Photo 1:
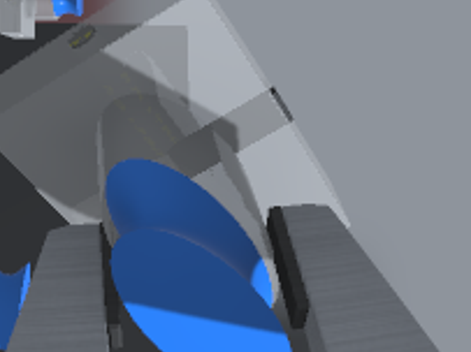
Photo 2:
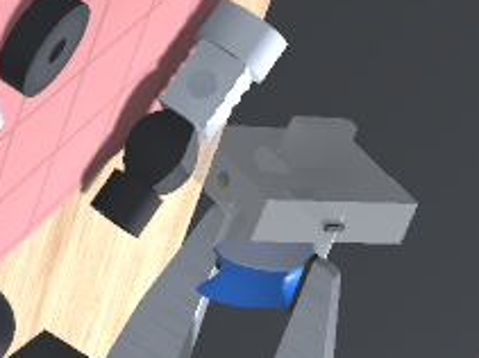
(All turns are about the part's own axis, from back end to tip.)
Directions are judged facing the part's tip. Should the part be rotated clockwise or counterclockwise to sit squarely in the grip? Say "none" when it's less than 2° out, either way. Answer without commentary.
counterclockwise
